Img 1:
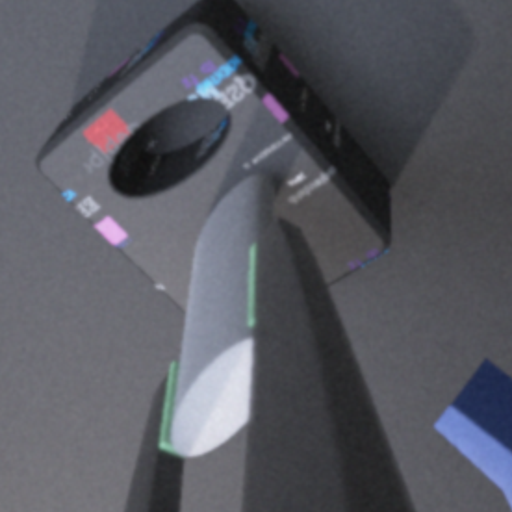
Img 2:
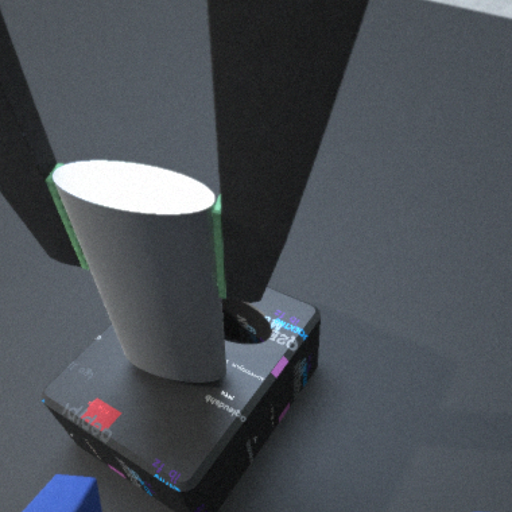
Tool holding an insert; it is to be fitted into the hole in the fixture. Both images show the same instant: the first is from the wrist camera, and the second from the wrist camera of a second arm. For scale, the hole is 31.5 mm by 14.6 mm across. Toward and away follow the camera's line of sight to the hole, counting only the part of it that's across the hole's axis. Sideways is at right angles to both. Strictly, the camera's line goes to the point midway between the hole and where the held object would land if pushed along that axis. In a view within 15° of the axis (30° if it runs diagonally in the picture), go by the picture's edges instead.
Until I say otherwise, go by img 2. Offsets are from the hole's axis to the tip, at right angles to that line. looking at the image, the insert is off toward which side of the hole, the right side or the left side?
the left side
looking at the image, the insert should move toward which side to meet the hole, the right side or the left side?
the right side
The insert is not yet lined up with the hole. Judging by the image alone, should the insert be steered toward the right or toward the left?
Toward the right
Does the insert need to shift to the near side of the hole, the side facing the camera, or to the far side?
far
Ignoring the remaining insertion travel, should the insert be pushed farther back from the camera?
Yes.
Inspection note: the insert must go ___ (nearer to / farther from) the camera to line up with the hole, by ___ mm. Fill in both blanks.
Farther from, 14.2 mm
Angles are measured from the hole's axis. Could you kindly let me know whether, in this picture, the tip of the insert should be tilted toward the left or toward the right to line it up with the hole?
The tip should be tilted toward the right.
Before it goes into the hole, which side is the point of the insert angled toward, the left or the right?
It's angled toward the left.
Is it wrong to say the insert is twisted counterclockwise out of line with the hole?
No
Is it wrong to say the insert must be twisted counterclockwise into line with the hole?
Yes
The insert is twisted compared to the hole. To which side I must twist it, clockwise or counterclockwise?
Clockwise
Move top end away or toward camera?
away
